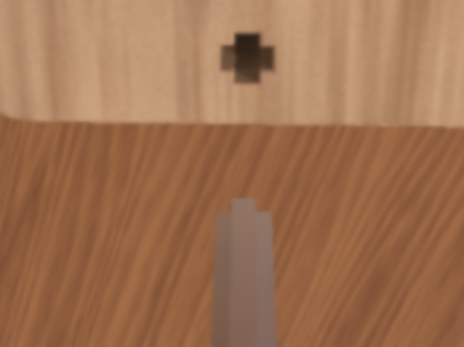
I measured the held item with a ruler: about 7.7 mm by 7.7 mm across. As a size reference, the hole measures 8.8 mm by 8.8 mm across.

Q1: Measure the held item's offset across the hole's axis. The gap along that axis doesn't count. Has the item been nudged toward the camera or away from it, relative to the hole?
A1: Away from it
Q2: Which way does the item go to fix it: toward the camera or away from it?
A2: Toward the camera, 9.9 mm.
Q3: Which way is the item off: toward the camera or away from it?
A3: Away from the camera, 9.9 mm.
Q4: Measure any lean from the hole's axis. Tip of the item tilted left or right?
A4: Left
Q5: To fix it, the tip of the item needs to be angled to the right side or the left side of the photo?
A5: It needs to be angled to the right side.
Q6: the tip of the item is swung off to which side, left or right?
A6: left
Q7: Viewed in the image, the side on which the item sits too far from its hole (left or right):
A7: Right
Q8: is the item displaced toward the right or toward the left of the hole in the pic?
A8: toward the right
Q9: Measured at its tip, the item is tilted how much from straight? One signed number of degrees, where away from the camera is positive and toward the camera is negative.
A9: -3°
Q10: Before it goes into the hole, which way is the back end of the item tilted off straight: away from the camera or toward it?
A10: The back end is tilted 3° away from the camera.
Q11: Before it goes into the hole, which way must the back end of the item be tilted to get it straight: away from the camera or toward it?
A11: The back end must be tilted 3° toward the camera.
